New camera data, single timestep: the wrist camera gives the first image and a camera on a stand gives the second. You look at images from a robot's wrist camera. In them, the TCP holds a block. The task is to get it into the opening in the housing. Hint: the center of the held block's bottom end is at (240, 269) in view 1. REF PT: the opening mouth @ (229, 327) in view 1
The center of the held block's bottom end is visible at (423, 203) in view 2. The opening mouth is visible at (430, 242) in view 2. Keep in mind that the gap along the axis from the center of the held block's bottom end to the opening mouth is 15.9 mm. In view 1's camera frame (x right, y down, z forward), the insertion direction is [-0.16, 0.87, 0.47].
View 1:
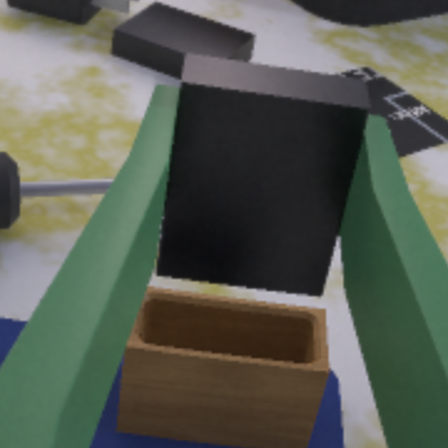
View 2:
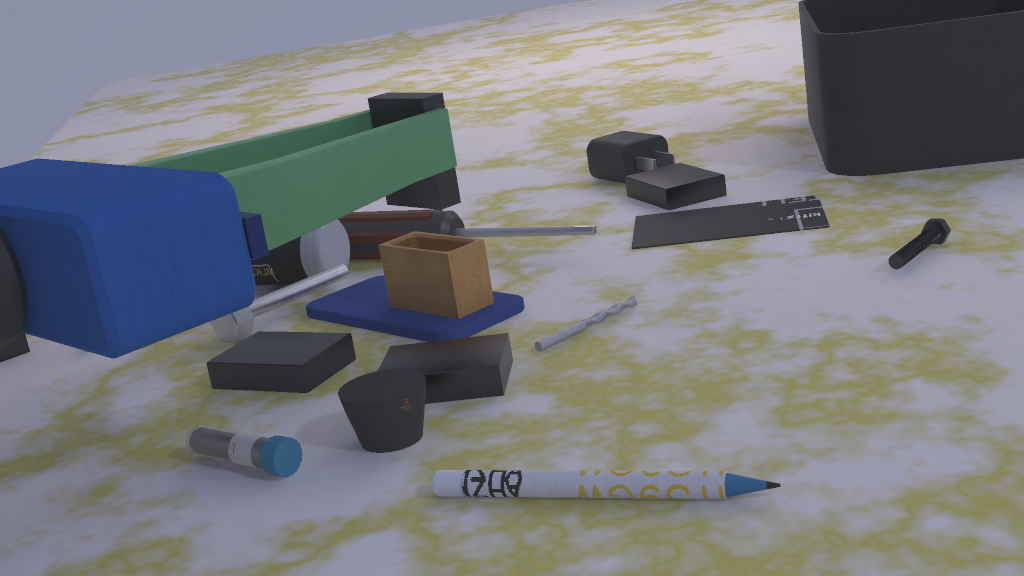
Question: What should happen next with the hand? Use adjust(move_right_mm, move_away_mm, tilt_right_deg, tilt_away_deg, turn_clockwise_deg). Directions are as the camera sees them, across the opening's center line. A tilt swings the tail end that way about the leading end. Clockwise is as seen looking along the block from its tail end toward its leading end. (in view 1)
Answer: adjust(0.1, -0.1, 0, 0, 0)
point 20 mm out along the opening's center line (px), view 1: (243, 254)
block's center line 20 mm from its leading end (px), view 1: (255, 188)
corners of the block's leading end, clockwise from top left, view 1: (160, 241), (320, 262), (322, 297), (154, 275)
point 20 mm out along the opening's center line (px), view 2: (421, 193)
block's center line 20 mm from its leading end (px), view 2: (414, 154)
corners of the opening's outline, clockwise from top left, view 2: (387, 243), (413, 233), (474, 240), (447, 251)
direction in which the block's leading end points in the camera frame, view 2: [0.15, 0.95, 0.29]
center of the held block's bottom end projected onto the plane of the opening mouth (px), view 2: (430, 242)
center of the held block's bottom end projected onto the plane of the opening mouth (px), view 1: (228, 327)
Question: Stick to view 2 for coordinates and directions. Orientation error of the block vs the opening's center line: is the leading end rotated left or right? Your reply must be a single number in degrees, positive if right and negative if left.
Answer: 0
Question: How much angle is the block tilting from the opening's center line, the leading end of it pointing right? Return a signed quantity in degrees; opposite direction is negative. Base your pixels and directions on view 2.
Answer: 0
